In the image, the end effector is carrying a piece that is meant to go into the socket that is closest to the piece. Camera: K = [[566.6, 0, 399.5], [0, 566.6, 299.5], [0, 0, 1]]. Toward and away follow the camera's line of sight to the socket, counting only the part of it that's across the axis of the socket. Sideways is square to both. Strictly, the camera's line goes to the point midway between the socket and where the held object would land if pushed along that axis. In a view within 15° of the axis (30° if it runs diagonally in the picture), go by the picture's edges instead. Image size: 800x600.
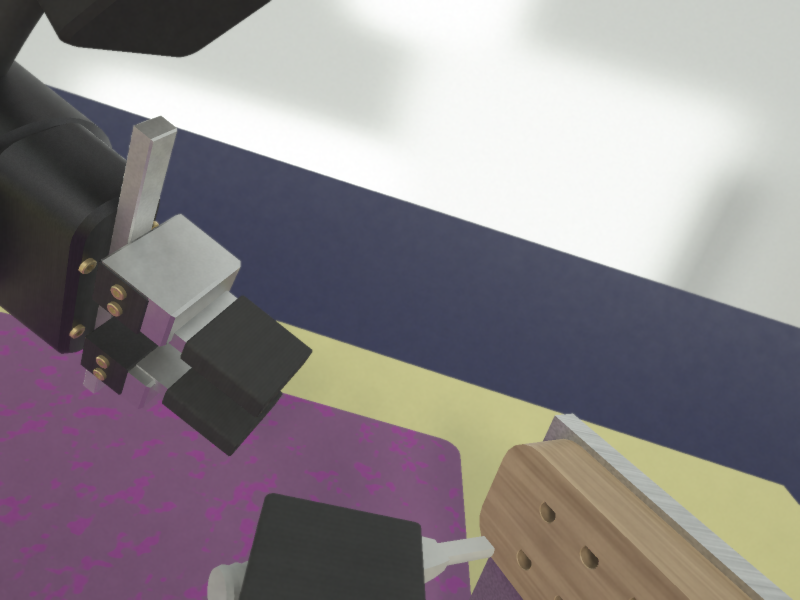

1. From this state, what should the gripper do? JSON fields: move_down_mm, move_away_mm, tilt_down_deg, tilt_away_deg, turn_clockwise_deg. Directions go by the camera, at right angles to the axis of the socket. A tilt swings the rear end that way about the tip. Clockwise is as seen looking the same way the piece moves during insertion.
{"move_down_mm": -3.9, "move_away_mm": -0.5, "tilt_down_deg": 3, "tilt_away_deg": 7, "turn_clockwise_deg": 1}
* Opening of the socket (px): [547, 512]
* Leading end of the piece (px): [487, 546]
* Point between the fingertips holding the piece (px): [326, 560]
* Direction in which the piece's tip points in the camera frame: [0.77, 0.15, 0.62]
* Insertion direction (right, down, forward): [0.83, 0.05, 0.56]
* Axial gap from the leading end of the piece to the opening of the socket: 20.4 mm
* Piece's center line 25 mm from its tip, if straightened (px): [390, 571]
